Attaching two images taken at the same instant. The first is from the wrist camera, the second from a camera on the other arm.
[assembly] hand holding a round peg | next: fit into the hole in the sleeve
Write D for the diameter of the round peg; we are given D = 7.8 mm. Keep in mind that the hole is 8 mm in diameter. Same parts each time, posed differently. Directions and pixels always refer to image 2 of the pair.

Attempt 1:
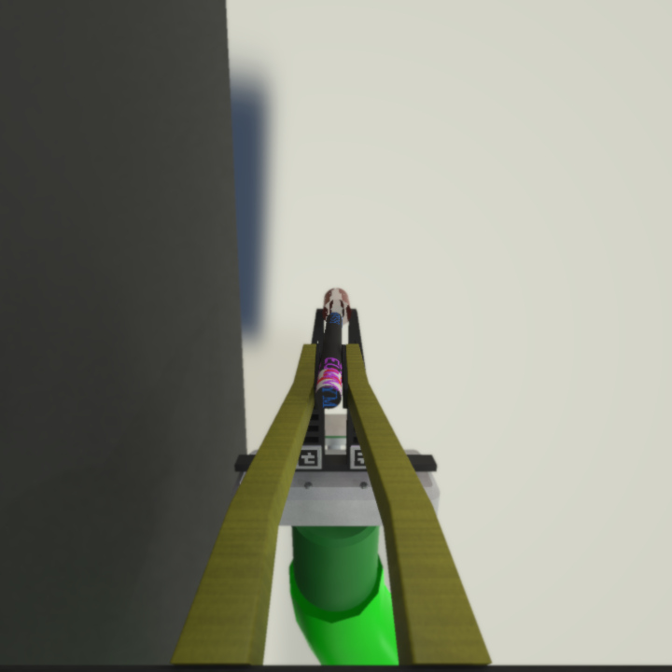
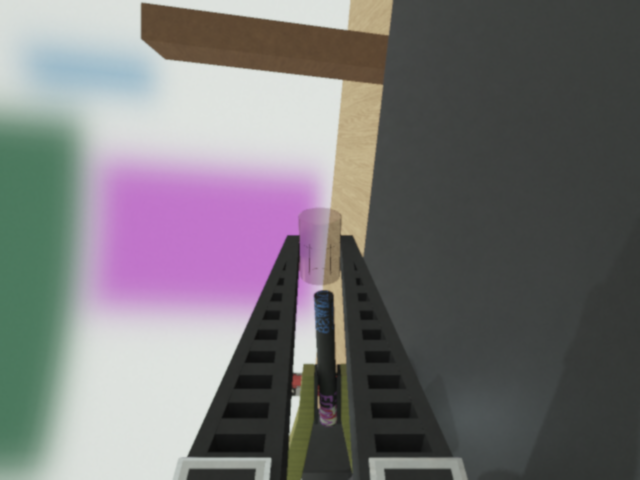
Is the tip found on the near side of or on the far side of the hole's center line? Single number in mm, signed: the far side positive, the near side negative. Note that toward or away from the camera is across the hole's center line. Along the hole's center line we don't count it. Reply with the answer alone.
0.0

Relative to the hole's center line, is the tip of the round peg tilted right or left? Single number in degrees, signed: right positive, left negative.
-2
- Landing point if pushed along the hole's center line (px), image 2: (323, 274)

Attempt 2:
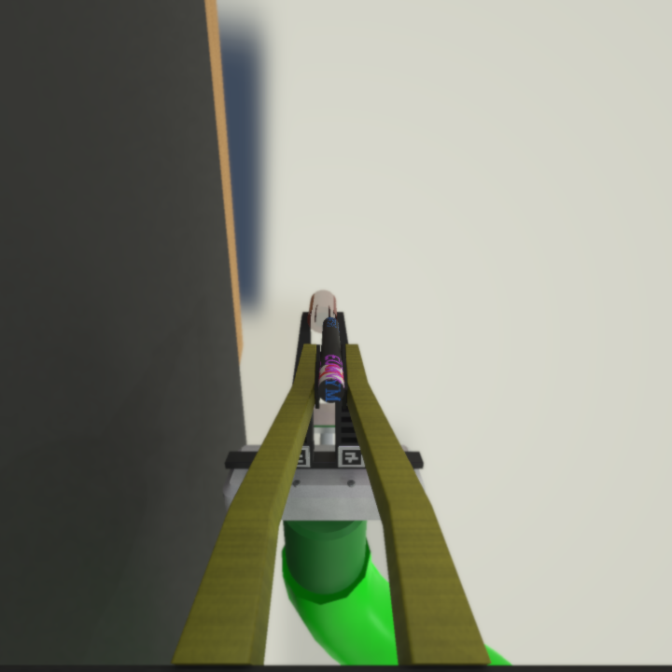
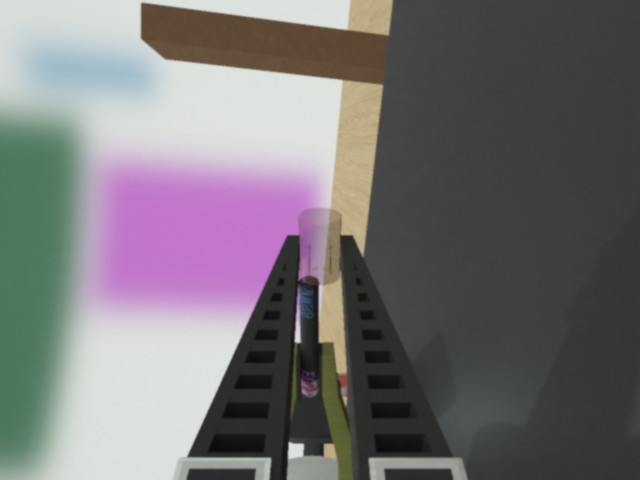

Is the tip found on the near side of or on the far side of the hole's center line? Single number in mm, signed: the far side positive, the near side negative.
-0.9

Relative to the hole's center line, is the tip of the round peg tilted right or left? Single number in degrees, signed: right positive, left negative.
0
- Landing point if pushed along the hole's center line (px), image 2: (308, 276)

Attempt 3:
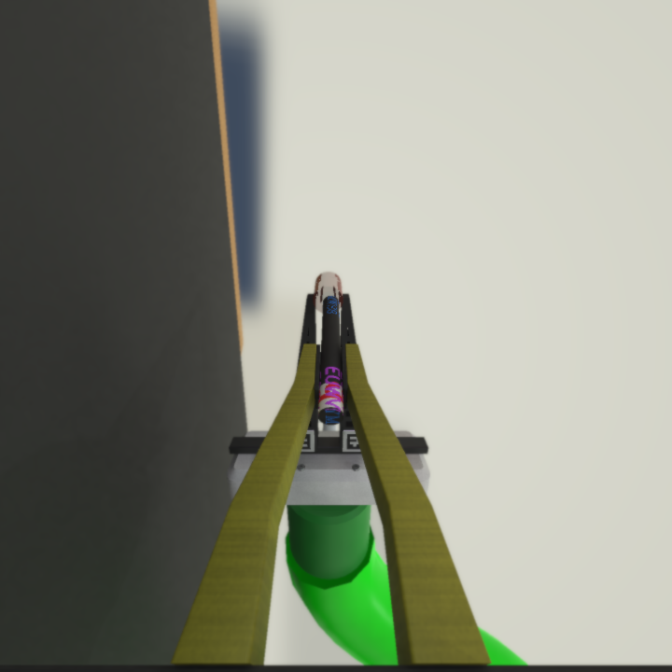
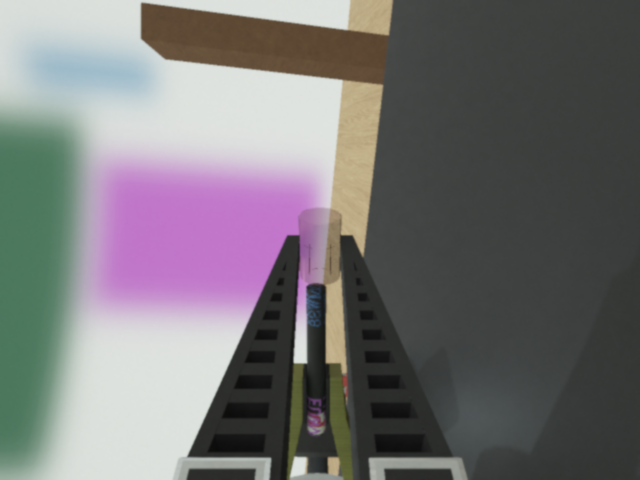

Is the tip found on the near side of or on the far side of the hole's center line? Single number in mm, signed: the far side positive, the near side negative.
+1.7

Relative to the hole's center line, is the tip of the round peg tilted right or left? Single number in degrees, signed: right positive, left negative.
0
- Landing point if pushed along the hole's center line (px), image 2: (316, 272)

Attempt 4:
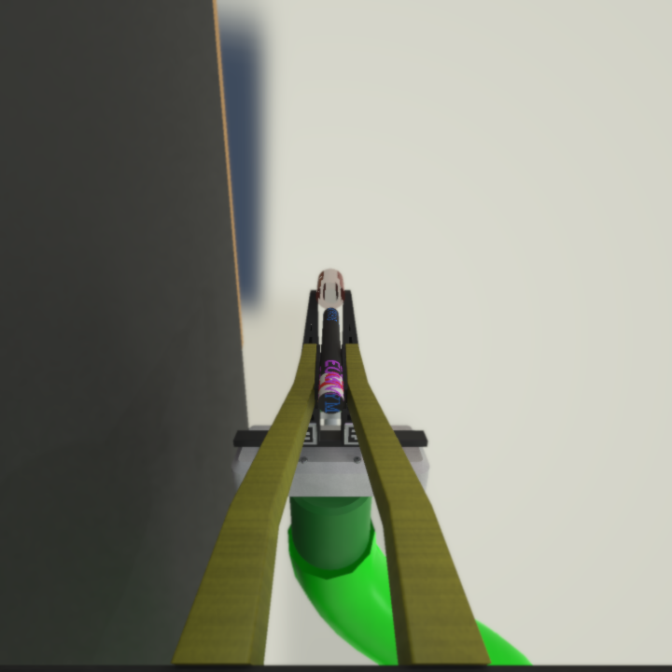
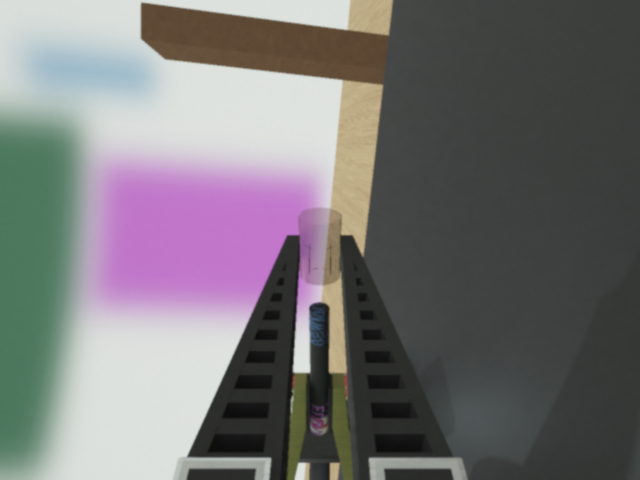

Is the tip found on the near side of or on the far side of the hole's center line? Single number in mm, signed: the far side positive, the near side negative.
-5.0

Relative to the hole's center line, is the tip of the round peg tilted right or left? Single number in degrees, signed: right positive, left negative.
0
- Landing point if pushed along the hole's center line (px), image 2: (319, 281)
